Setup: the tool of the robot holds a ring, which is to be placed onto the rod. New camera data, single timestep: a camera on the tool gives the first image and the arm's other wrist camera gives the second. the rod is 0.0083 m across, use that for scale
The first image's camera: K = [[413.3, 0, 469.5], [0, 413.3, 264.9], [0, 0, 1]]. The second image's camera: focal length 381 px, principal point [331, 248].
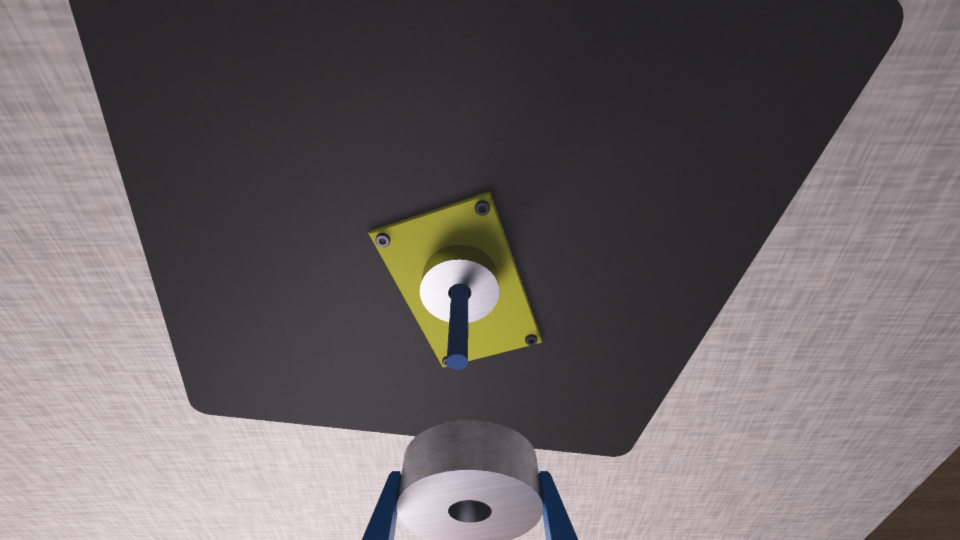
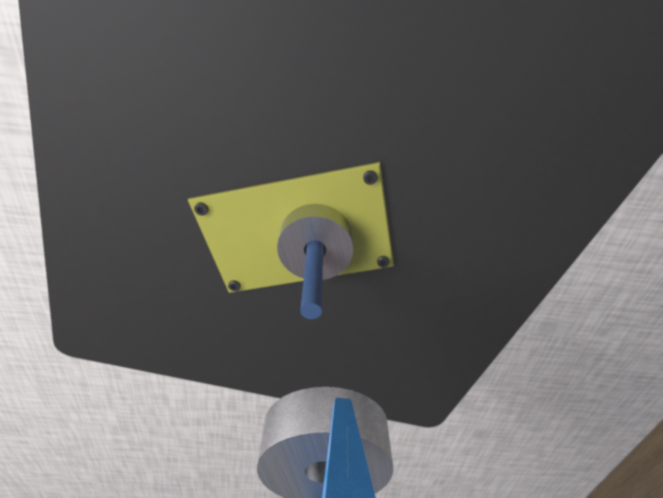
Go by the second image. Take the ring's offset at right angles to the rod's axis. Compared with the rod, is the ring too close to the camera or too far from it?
Too far
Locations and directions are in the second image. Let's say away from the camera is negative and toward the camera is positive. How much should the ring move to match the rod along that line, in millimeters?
+5.6 mm
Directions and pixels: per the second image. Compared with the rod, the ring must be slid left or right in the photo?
Left
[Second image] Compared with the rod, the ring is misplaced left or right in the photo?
Right
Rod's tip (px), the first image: [457, 362]
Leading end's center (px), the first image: [470, 461]
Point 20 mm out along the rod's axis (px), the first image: [455, 405]
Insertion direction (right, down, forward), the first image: [0.00, -0.54, 0.84]
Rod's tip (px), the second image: [311, 311]
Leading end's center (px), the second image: [325, 426]
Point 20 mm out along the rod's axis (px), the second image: [308, 350]
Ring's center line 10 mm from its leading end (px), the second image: [325, 459]
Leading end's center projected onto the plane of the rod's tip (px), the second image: [327, 322]
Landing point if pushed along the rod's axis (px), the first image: [470, 348]
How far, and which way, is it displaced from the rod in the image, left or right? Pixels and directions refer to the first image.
4.8 mm right
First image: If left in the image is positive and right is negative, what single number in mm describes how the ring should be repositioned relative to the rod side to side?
+4.8 mm
